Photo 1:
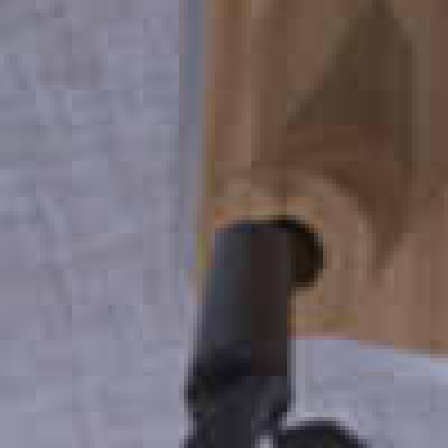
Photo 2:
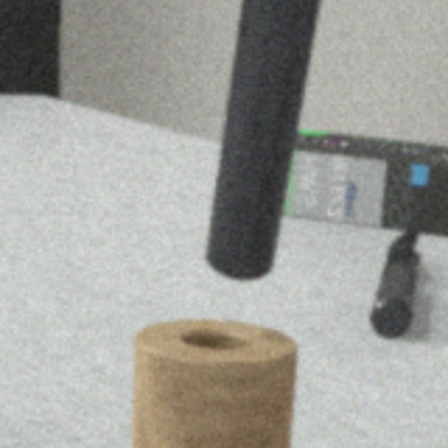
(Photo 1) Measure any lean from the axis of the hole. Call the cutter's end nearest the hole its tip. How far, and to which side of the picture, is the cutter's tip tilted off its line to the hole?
16° to the left

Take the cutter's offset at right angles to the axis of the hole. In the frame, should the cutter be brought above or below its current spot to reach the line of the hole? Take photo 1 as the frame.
Below

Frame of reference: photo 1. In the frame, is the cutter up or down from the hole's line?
It's up from the line in the frame.

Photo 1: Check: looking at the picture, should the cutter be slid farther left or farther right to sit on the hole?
Farther right

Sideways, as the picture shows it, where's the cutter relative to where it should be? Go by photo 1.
Too far left
